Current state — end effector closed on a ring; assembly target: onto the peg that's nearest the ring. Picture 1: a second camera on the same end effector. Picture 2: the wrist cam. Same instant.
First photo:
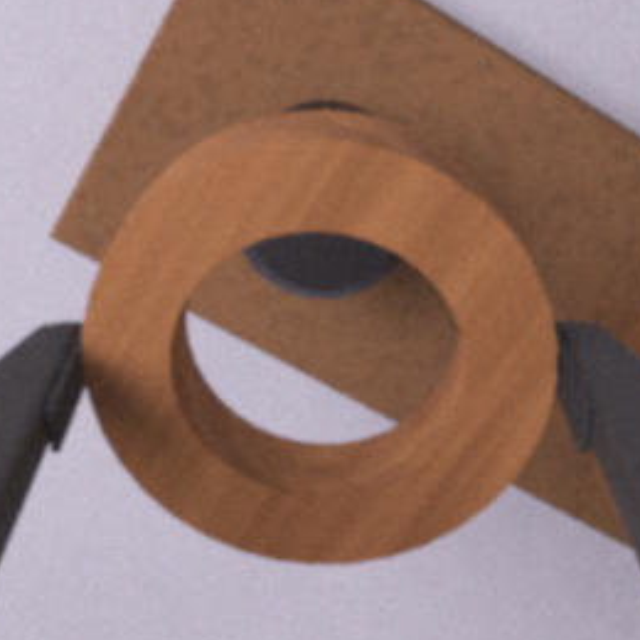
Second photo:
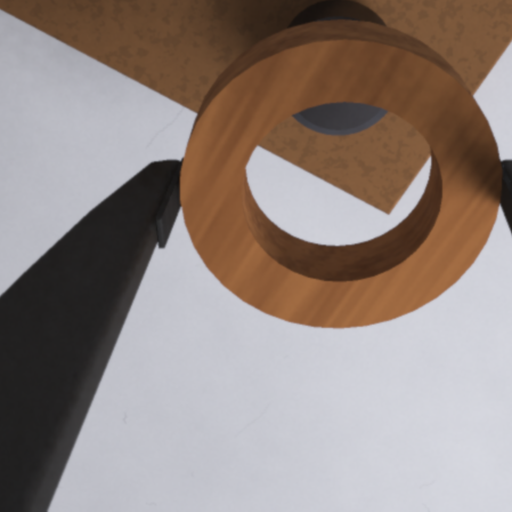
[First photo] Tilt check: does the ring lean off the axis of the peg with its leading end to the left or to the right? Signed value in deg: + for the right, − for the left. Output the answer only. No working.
2.3
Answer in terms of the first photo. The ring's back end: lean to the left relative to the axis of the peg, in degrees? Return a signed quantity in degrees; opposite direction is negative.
2.3
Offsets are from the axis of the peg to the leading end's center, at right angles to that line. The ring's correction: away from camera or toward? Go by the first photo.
Away from the camera.
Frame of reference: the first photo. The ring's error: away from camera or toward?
Toward the camera.
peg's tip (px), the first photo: [323, 221]
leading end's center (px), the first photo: [322, 325]
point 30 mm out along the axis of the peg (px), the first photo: [320, 316]
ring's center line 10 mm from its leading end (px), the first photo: [317, 369]
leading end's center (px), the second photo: [338, 165]
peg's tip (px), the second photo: [338, 81]
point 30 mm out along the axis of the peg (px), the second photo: [340, 144]
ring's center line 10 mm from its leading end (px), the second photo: [342, 195]
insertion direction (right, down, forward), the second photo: [-0.01, -0.43, 0.90]
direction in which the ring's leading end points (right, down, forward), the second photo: [-0.05, -0.43, 0.90]
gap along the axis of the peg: 35 mm
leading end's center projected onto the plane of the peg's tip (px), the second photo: [336, 87]
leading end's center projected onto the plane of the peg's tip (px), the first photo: [325, 211]
